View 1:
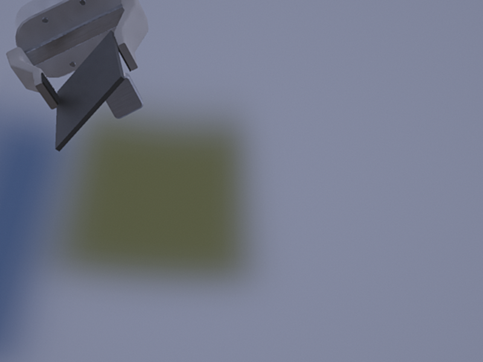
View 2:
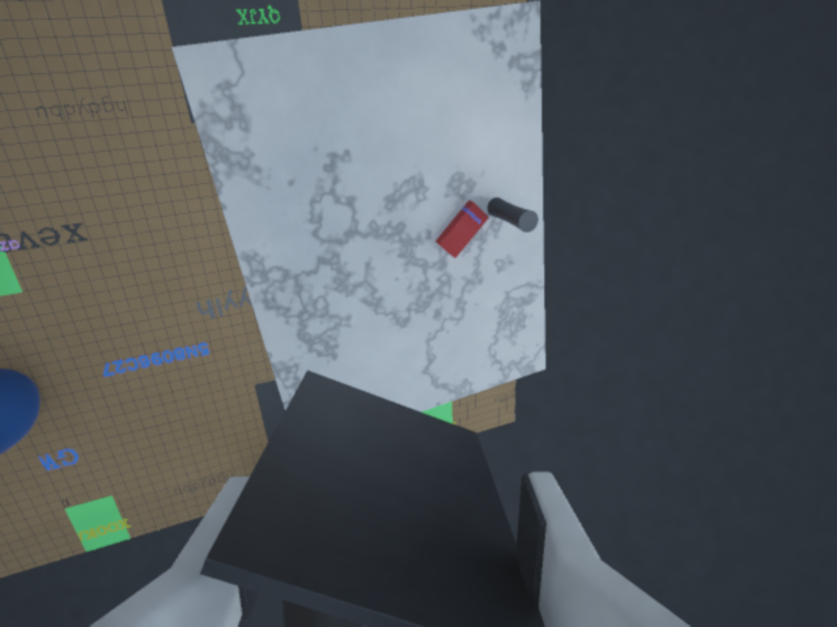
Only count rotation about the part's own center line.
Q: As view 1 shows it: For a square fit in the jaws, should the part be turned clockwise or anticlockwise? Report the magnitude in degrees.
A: clockwise, 22.6 degrees

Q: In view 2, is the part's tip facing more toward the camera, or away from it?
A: away

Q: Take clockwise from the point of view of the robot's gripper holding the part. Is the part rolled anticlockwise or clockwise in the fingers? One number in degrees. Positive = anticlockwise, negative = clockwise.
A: -22.6

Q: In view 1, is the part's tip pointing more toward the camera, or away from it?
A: toward
